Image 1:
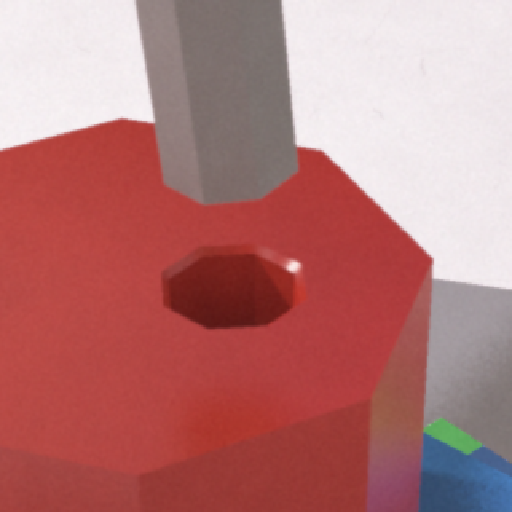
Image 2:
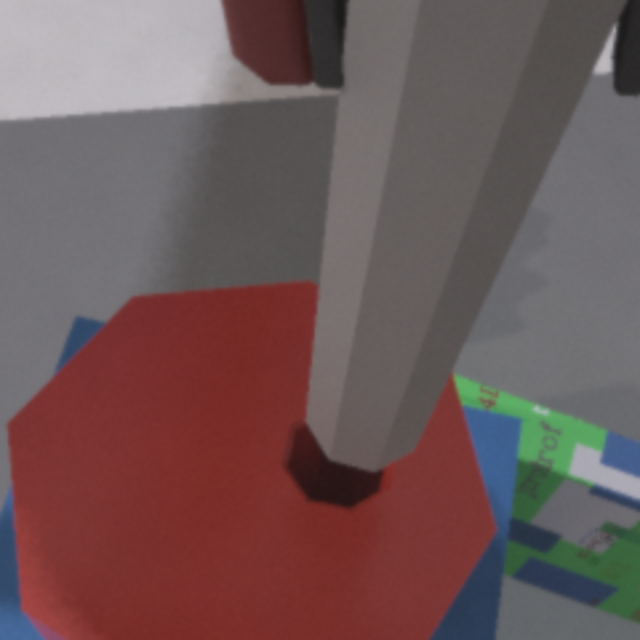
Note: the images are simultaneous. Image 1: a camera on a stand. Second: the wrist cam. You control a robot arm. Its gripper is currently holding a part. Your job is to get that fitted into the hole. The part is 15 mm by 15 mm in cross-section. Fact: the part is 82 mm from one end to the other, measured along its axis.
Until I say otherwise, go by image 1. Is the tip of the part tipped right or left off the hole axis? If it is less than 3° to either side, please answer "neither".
Right
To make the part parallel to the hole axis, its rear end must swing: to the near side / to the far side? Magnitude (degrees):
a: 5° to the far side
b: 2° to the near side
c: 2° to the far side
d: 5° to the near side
a
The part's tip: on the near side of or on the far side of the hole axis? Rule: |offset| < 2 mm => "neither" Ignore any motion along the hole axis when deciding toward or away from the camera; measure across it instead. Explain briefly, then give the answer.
Image 1: tip at [230, 160], hole at [233, 285]
Image 2: tip at [365, 414], hole at [340, 456]
Let g be the gap along the axis, d the offset away from image 1's camera, and s the offset to the right in image 1
s ≈ 0.0 mm
In image 1 it looks 13.9 mm out along the axis: 0.82 g + 0.58 d = 13.9
In image 2 it looks 2.0 mm across the axis (right is positive): -0.69 d + 0.73 s = 2.0
Solving: g = 19.0 mm, d = -2.9 mm
So: Near side
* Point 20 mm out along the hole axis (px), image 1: [230, 140]
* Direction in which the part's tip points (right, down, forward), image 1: [0.11, 0.71, 0.70]
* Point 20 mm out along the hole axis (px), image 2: [355, 394]
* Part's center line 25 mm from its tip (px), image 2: [388, 334]
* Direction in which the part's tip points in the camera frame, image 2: [-0.16, 0.28, 0.95]
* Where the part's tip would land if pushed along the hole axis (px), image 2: [349, 472]
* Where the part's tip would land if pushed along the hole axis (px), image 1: [233, 299]
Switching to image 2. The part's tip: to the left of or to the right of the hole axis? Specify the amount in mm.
2.0 mm right
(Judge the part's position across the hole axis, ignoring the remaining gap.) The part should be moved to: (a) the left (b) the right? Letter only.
a
